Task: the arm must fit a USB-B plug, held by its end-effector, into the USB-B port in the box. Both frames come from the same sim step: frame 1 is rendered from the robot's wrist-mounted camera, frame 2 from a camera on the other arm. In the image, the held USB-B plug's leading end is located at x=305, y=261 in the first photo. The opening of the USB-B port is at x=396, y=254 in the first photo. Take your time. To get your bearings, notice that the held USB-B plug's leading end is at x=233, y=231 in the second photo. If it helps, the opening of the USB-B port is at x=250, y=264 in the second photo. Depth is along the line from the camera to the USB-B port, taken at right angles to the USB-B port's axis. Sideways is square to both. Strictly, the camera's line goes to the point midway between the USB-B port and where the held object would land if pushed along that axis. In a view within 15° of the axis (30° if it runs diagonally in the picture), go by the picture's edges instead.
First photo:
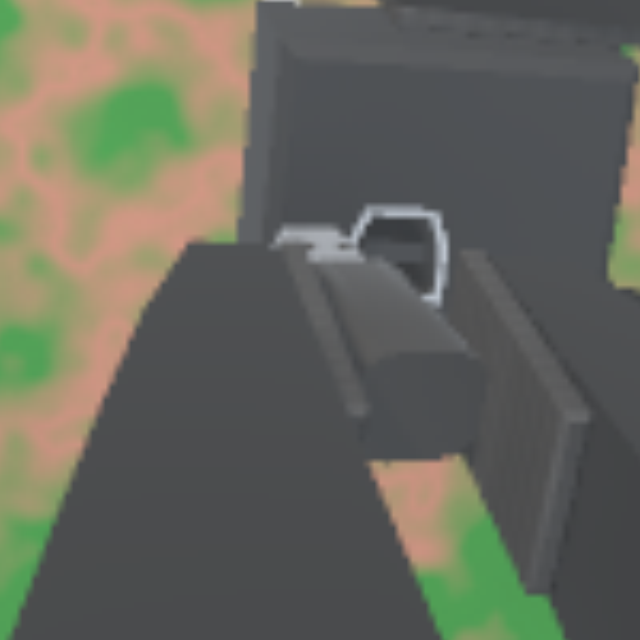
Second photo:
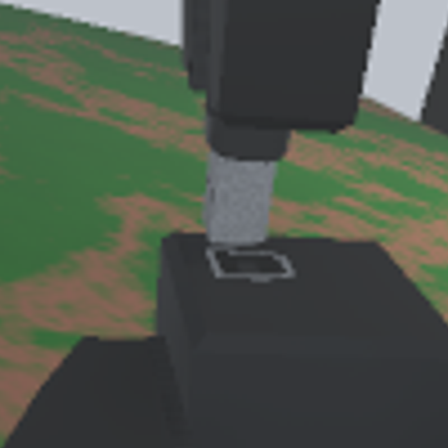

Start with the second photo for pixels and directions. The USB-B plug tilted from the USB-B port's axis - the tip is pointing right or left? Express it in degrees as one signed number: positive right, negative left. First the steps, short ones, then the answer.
Tip at x=233, y=231
10 mm back along its center line: x=242, y=159
If it were straight, that would be at x=240, y=155
The difference has a component of 3.0 px right
At about 7.99 px/mm, that's 3.0 / 7.99 = 0.4 mm
Its back end leans asin(0.4 / 10) = 2° that way, so its tip points left
Answer: -2

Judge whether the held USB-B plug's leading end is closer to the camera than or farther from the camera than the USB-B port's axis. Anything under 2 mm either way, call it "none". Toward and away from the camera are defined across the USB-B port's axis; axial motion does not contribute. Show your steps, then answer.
The second photo: tip at x=233, y=231, USB-B port at x=250, y=264
The first photo: tip at x=305, y=261, USB-B port at x=396, y=254
Let g be the gap along the axis, d the offset away from the second photo's camera, and s the offset to the right in the second photo
s ≈ -2.5 mm
In the second photo it looks 3.9 mm out along the axis: 0.95 g + 0.31 d = 3.9
In the first photo it looks -3.8 mm out along the axis: 0.41 g - 0.64 d - 0.65 s = -3.8
Solving: g = 1.1 mm, d = 9.2 mm
Answer: Farther

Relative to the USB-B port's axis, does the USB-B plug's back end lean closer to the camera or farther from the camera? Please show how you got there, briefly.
If it were straight, the USB-B plug would be seen about 73° from end-on
It's seen about 65° from end-on
Its back end leans 73 - 65 = 8° closer to the camera, so its tip points farther from the camera
Answer: Closer

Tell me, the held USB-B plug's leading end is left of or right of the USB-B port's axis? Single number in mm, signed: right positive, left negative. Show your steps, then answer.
Tip at x=233, y=231, USB-B port at x=250, y=264
Gap along the axis ≈ 1.1 mm
Pushed straight in, it lands at x=232, y=239
Its miss has a component of 20.1 px left
Scale that way ≈ 8.01 px/mm
Offset = 20.1 / 8.01 = 2.5 mm
Answer: -2.5

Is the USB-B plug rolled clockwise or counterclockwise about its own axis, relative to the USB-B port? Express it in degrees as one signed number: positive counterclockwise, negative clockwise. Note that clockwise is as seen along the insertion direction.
0

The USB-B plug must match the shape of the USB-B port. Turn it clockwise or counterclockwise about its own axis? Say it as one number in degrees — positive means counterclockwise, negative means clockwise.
0

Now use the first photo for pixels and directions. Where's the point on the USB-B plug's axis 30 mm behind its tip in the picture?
x=406, y=390

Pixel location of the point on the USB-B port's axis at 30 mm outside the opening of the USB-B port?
x=466, y=384

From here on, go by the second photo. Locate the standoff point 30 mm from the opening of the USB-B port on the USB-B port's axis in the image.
x=272, y=14

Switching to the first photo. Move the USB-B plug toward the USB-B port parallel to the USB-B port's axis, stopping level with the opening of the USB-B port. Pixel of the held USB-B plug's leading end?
x=303, y=257

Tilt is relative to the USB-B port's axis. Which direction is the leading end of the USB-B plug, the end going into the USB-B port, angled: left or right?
left

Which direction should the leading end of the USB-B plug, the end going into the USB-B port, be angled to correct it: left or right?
right
